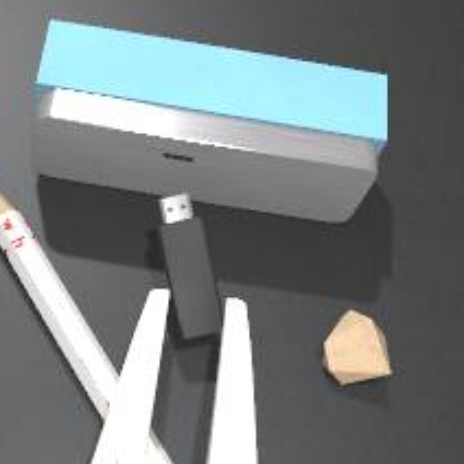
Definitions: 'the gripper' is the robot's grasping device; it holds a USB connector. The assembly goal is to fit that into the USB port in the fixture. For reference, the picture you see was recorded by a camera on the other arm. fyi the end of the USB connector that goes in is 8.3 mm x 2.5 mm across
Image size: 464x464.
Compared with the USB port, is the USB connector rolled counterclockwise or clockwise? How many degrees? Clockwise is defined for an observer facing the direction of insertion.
Hard to tell from this view: probably between 7.0° clockwise and 27.0° counterclockwise. I'd look again from closer, or from another side.

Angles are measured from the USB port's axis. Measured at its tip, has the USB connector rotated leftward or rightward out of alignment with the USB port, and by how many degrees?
Leftward, 20.0°

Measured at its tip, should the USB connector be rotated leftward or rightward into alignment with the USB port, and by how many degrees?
Rightward, 20.0°

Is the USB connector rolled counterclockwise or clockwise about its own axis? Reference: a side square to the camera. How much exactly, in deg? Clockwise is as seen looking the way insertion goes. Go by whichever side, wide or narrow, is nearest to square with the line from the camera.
Can't tell exactly from this view: probably between 22.0° clockwise and 12.0° counterclockwise. I'd look again from closer, or from another side.

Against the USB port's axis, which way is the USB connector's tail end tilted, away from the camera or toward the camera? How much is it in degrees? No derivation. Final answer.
Away, 28.1°
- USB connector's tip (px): (173, 195)
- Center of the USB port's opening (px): (178, 157)
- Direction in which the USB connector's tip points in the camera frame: [-0.21, -0.97, 0.11]
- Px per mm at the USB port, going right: 3.6
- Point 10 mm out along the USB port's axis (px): (173, 189)
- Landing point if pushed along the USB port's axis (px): (178, 157)
